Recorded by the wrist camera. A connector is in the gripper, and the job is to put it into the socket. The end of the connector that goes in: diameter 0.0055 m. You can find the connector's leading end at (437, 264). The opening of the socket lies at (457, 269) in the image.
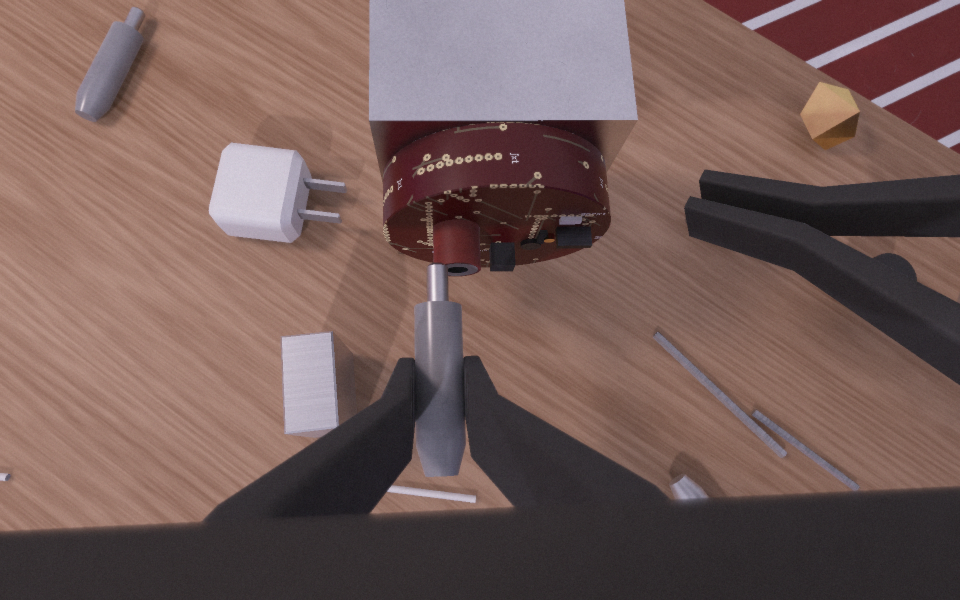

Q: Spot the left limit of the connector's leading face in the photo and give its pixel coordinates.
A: (429, 264)

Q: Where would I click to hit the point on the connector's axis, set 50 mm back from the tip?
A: (441, 468)

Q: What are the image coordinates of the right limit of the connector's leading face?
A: (444, 264)

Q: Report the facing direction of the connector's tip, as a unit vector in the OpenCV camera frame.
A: [-0.04, -0.97, 0.24]

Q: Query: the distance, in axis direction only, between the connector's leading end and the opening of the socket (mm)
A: 1.4 mm

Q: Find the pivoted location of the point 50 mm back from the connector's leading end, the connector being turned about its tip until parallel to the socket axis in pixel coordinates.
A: (441, 468)

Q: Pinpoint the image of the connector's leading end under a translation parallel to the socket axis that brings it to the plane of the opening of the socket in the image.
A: (436, 259)

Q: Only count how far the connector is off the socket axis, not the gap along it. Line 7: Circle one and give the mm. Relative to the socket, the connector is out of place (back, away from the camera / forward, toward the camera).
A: Forward, toward the camera, 9.6 mm

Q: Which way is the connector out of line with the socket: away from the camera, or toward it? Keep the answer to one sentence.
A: It is out of line toward the camera.

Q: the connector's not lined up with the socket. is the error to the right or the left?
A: to the left

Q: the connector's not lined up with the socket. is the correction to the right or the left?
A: to the right

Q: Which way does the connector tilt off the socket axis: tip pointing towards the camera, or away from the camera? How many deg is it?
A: 0 degrees

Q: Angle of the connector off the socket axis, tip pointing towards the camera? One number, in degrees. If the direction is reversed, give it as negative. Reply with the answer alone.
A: 0
